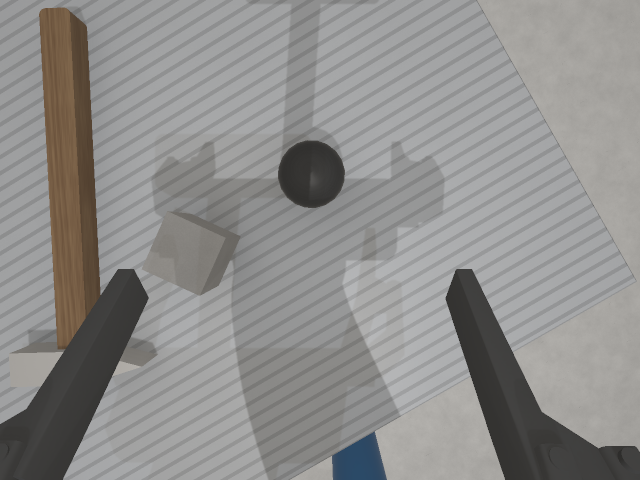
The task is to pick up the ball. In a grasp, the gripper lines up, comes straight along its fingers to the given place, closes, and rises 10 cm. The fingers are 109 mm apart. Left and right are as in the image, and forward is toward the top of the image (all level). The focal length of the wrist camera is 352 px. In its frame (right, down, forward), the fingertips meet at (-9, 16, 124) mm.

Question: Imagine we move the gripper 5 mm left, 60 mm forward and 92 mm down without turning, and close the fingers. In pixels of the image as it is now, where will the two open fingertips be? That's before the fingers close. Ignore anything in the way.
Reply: (209, 163) and (388, 162)

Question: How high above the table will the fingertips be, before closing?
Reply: 42 mm

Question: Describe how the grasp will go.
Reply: It slips out of the fingers as they lift.

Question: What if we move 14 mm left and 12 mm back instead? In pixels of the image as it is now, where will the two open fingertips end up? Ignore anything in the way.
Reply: (103, 317) and (410, 318)

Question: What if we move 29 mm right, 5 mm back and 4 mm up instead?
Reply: (219, 299) and (538, 300)

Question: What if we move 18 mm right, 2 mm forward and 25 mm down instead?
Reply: (213, 269) and (470, 269)

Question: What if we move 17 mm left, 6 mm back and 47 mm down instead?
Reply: (156, 281) and (380, 281)
